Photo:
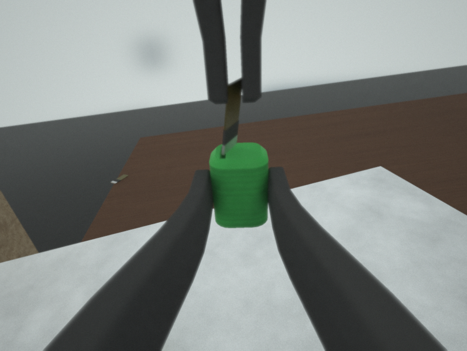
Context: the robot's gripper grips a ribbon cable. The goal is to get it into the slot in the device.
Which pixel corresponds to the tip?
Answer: [229, 148]
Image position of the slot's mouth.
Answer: [223, 151]
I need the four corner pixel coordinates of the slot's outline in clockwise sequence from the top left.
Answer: [221, 146], [226, 145], [225, 158], [219, 158]
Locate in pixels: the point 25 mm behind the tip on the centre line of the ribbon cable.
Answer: [235, 83]
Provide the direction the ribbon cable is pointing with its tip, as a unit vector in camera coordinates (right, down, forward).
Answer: [-0.09, 0.81, 0.58]
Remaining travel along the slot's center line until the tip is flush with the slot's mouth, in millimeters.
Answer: 1.1 mm
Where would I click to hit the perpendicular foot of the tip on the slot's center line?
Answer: [223, 149]
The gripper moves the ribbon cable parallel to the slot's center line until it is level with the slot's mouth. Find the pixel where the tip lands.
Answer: [229, 151]
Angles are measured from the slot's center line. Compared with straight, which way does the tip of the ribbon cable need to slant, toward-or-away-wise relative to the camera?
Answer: Toward the camera
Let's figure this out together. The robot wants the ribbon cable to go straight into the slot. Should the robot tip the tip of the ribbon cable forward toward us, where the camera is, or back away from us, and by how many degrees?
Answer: Forward toward us, 7 degrees.
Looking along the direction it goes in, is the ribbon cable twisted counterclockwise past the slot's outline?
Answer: No.
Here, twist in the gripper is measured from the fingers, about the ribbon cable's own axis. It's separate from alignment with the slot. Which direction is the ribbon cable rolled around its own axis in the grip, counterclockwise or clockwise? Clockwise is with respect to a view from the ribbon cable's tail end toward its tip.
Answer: clockwise
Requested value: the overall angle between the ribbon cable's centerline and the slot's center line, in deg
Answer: 11 deg
